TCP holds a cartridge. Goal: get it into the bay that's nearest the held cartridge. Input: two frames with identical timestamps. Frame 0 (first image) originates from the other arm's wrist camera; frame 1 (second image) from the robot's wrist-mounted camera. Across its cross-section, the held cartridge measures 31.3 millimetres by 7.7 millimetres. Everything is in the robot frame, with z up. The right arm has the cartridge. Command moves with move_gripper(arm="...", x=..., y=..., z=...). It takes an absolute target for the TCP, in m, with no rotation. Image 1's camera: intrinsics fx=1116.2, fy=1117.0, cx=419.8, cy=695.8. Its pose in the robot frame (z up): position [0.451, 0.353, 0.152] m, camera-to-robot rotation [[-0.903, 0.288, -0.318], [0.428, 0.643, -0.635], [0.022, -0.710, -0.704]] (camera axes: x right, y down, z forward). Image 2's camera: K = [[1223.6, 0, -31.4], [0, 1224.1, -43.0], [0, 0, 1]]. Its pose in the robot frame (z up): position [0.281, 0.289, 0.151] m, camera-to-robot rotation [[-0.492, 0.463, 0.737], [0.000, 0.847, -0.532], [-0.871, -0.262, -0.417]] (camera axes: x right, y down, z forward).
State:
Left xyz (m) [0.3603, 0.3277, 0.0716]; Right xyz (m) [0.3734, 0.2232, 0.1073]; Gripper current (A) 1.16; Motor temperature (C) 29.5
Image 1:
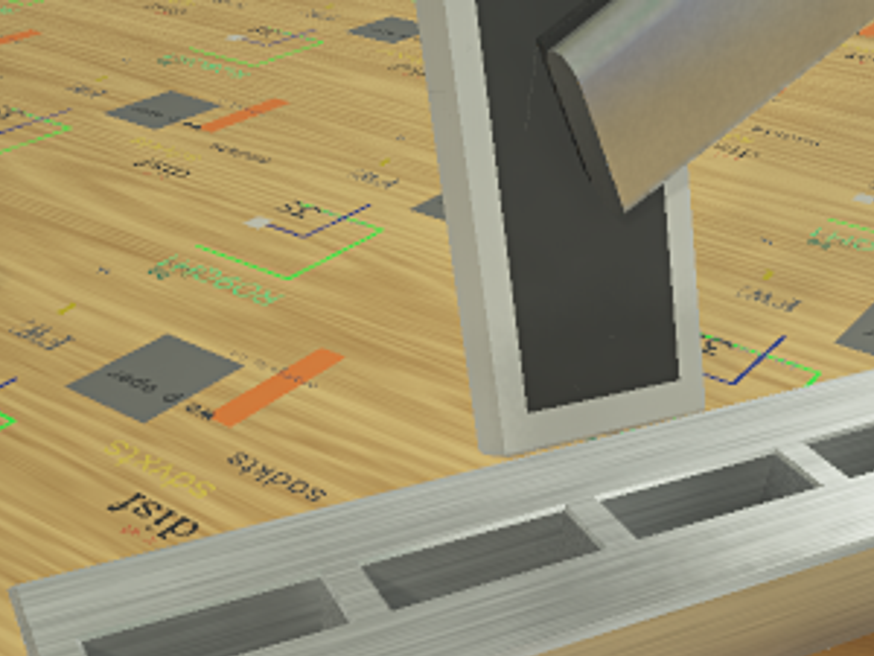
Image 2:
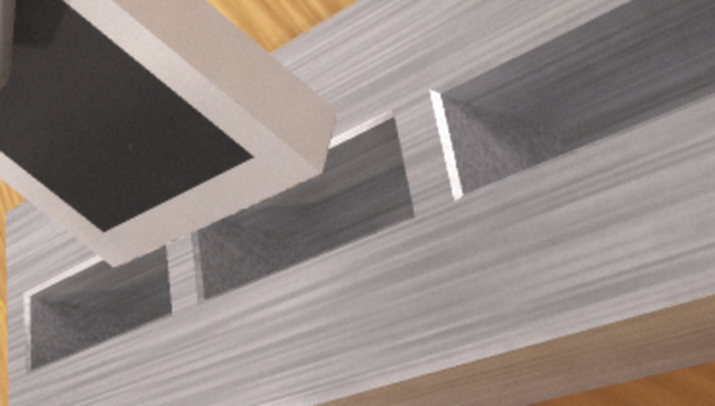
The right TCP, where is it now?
[0.3734, 0.2232, 0.1073]

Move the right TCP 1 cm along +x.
move_gripper(arm="right", x=0.3834, y=0.2232, z=0.1073)

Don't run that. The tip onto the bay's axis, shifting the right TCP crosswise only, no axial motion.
move_gripper(arm="right", x=0.3857, y=0.2170, z=0.1073)
